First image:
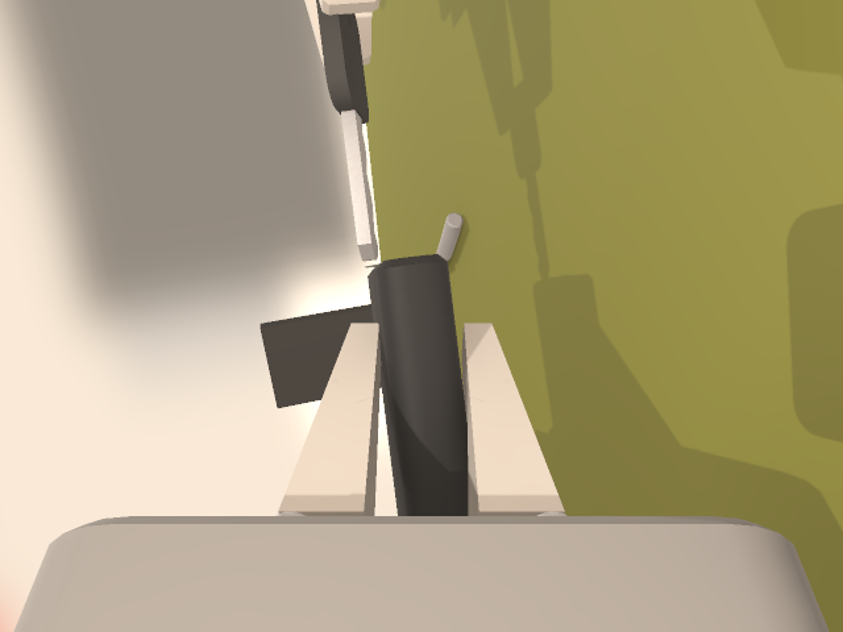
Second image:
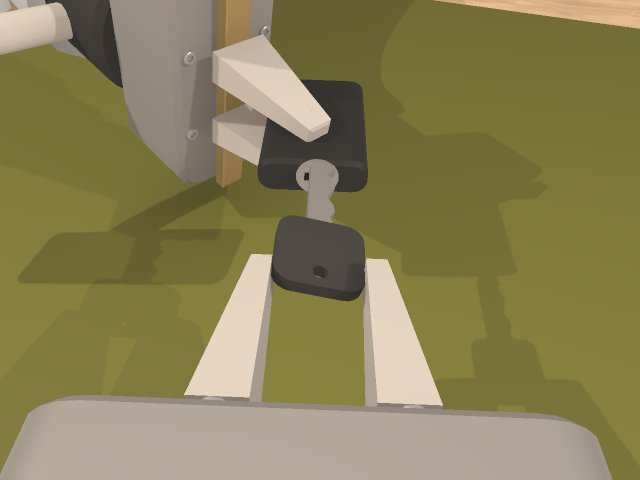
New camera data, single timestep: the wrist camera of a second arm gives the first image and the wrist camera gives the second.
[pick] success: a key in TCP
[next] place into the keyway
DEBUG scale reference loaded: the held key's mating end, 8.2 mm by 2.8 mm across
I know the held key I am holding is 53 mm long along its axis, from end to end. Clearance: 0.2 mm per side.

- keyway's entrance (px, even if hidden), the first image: (399, 263)
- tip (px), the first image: (369, 260)
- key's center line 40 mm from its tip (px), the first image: (344, 60)
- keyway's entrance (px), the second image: (317, 176)
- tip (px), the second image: (323, 165)
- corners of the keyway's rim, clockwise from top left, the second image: (304, 172), (330, 173), (330, 181), (304, 180)
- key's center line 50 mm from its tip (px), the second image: (318, 281)
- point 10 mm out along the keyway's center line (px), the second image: (316, 195)
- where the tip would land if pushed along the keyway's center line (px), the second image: (323, 162)
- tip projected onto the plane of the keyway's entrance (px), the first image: (370, 266)
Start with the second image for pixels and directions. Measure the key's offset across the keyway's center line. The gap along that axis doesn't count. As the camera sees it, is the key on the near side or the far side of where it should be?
the near side
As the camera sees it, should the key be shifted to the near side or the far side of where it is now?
the far side
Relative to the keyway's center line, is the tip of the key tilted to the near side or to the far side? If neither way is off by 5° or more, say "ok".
ok
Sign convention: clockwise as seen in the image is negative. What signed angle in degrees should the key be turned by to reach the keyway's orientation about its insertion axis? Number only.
13
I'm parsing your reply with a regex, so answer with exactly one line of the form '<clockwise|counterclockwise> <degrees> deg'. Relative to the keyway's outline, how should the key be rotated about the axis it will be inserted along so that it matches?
counterclockwise 13 deg
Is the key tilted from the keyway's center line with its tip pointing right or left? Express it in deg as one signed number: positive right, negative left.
0
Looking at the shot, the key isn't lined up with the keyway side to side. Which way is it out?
Right
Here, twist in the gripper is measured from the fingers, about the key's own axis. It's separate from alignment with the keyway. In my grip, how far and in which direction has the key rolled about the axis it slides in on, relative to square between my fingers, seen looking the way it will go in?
13° clockwise
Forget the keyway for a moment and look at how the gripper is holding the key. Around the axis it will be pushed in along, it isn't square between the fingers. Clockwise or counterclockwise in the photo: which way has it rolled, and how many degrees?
clockwise, 13 degrees
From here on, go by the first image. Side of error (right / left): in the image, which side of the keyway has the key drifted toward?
Left
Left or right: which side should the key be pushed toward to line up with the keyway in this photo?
right
